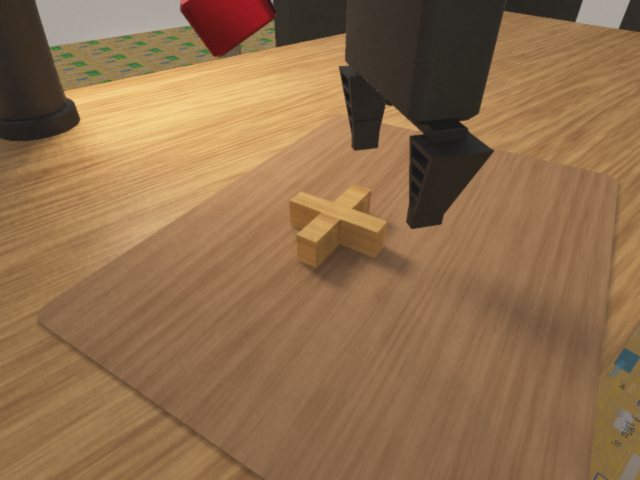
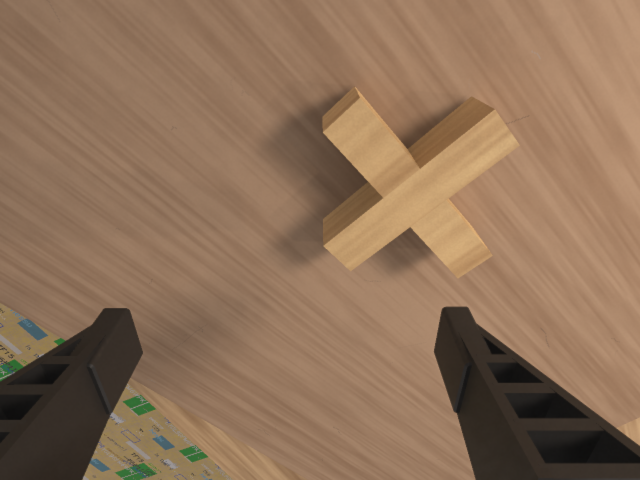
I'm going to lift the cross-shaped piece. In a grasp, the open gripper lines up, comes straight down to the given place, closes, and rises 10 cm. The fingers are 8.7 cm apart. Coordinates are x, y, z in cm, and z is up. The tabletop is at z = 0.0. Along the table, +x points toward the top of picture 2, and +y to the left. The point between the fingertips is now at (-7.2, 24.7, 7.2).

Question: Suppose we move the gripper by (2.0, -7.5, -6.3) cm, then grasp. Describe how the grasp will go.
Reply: A finger hits the cross-shaped piece on the way in.

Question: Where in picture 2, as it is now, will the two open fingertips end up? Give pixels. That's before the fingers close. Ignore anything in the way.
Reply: (373, 185) and (589, 184)

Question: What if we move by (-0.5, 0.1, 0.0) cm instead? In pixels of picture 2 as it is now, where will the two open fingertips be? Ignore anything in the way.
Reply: (137, 342) and (430, 341)

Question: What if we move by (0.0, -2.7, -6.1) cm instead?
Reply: (259, 231) and (464, 230)

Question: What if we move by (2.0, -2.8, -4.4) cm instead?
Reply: (250, 206) and (491, 205)

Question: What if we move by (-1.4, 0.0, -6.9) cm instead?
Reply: (204, 249) and (394, 249)

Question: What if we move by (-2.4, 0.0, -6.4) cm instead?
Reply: (204, 273) and (394, 272)

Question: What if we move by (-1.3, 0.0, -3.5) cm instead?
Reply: (181, 294) and (408, 294)

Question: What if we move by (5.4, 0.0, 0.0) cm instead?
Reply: (82, 147) and (472, 145)

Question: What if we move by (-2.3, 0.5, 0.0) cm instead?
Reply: (139, 385) and (412, 384)
